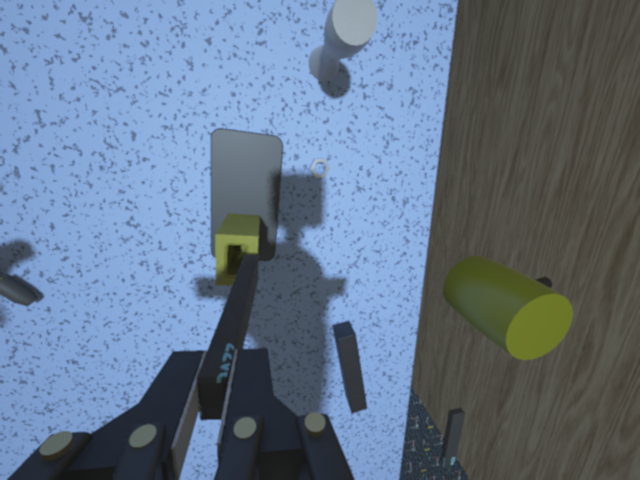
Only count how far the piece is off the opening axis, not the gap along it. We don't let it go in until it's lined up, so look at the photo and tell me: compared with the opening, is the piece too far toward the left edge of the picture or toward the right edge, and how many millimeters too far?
Toward the right edge, 8.6 mm
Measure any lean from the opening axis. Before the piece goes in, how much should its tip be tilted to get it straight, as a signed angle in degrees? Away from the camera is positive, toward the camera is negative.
+4°
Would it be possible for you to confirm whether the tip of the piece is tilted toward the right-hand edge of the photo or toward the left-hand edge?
It is tilted toward the right-hand edge.
